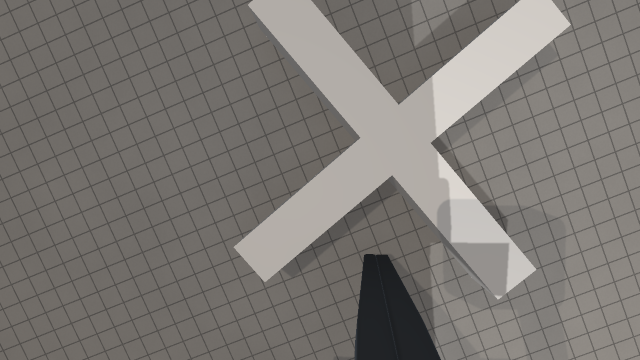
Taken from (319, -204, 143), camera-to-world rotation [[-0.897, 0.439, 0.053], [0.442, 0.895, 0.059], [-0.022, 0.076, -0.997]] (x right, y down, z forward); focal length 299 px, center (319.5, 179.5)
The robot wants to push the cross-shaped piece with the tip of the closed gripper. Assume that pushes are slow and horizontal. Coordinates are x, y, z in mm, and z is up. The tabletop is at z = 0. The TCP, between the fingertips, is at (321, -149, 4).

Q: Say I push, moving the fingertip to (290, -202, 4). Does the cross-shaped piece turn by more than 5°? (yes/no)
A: no

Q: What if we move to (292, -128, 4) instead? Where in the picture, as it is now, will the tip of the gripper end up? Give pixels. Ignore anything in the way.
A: (450, 275)

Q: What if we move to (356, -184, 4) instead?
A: (275, 227)

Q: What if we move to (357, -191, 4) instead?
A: (266, 216)
